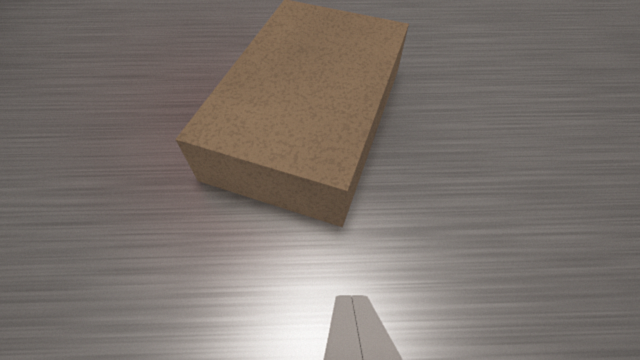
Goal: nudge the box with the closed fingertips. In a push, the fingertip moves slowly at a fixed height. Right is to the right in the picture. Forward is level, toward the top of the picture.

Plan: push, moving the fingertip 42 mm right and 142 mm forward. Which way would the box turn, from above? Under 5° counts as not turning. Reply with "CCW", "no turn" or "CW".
no turn

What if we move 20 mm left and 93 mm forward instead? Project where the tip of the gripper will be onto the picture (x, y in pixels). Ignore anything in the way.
(297, 97)

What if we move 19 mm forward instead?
(348, 243)
